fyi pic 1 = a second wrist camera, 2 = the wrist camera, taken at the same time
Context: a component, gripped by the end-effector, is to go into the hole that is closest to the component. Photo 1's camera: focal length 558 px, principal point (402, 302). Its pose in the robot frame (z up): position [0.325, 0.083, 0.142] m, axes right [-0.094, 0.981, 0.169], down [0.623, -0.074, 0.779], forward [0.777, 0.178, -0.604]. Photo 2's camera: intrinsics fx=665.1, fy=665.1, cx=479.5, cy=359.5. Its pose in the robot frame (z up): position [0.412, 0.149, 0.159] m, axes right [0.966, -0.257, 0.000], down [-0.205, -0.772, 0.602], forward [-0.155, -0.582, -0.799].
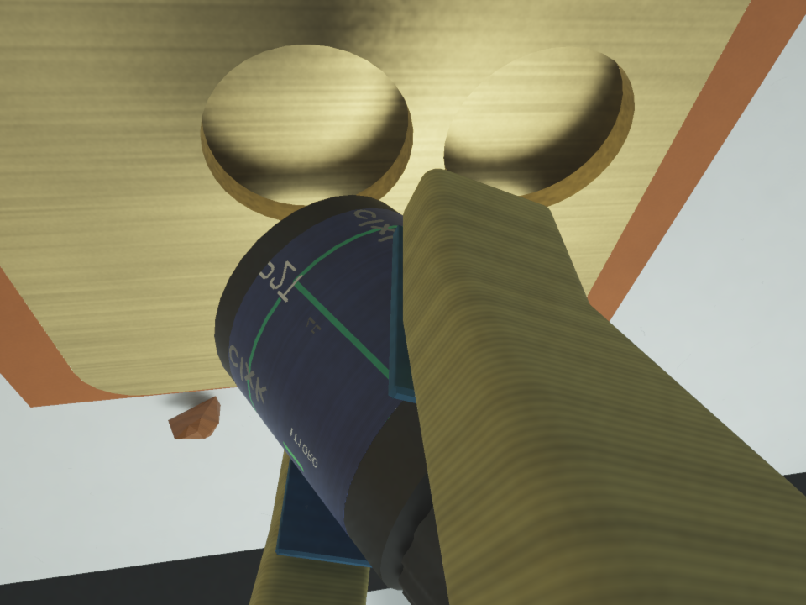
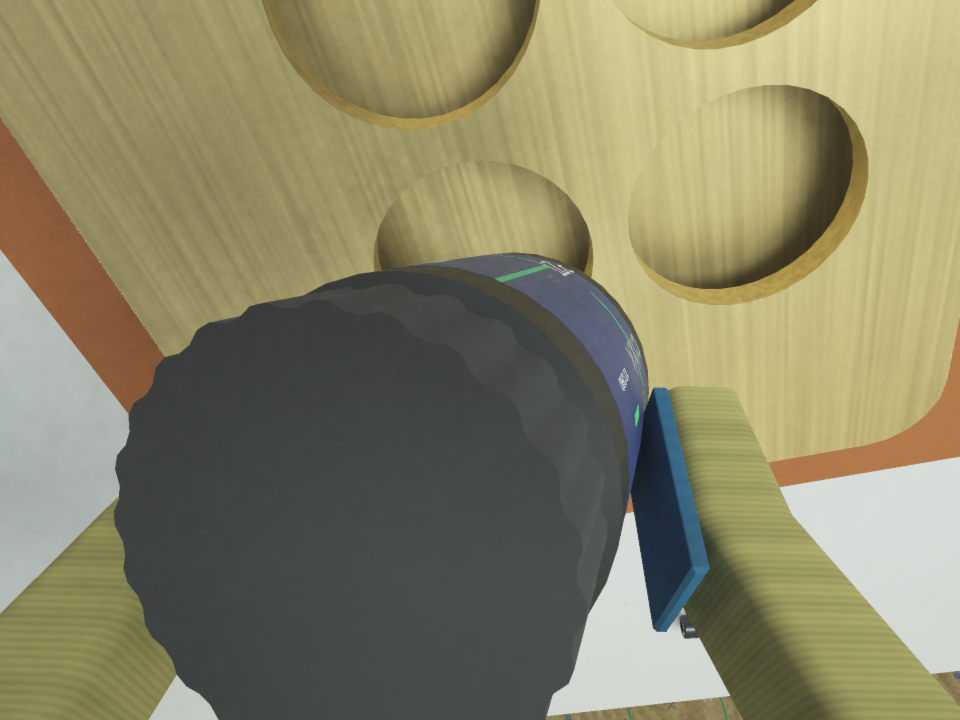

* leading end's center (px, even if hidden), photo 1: (318, 295)
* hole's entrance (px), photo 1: (310, 146)
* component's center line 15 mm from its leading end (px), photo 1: (369, 344)
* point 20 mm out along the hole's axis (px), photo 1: (318, 213)
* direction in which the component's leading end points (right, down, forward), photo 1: [-0.63, -0.53, 0.57]
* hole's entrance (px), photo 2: (483, 267)
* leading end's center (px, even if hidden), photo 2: (517, 381)
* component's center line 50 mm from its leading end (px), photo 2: (371, 516)
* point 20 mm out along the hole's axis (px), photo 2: (483, 325)
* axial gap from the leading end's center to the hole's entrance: 35.2 mm
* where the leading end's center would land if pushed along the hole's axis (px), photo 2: (509, 268)
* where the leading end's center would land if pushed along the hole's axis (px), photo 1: (305, 166)
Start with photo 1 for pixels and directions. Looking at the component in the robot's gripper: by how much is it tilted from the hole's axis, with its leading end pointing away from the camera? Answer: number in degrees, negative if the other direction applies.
10
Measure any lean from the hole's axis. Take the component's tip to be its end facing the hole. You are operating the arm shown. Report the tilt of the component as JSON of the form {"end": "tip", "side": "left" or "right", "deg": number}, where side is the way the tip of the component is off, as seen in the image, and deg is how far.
{"end": "tip", "side": "left", "deg": 29}
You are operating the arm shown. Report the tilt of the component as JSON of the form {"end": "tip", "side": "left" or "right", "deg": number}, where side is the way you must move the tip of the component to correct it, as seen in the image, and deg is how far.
{"end": "tip", "side": "right", "deg": 29}
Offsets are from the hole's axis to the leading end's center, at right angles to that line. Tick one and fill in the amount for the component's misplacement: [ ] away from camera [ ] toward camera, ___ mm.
Away from camera, 4.8 mm
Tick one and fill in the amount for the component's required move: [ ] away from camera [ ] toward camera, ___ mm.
Toward camera, 4.8 mm
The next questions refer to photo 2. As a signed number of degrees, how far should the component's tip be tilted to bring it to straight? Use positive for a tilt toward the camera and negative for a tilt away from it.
+26°
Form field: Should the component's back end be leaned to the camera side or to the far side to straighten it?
The back end should be leaned 26° to the far side.
